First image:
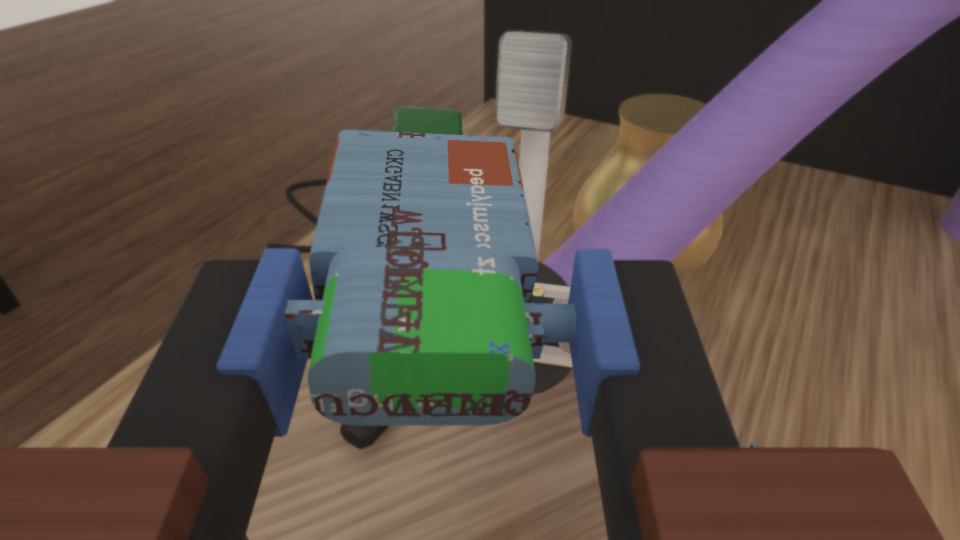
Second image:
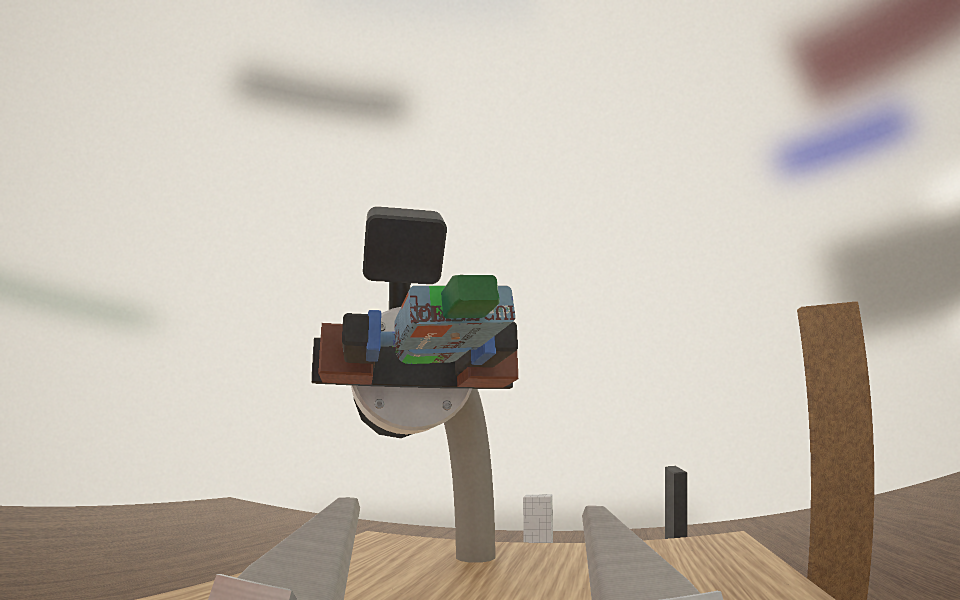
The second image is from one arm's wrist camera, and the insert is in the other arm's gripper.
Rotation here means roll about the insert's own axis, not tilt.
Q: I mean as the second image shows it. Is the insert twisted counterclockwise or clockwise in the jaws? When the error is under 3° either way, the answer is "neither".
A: counterclockwise
